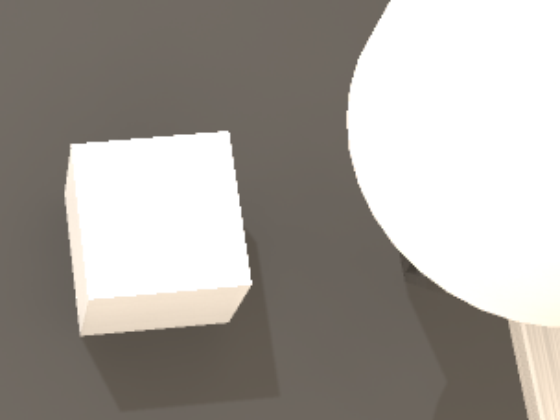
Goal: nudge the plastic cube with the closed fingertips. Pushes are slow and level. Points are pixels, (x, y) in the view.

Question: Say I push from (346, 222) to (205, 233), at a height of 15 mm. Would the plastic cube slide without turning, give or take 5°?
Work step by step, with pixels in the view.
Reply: In the view, it goes mostly left.
The center of mass is at (152, 236).
The push's line passes through the center of mass.
Pushing left, through the center of mass, slides it with almost no turn.
Answer: Yes.
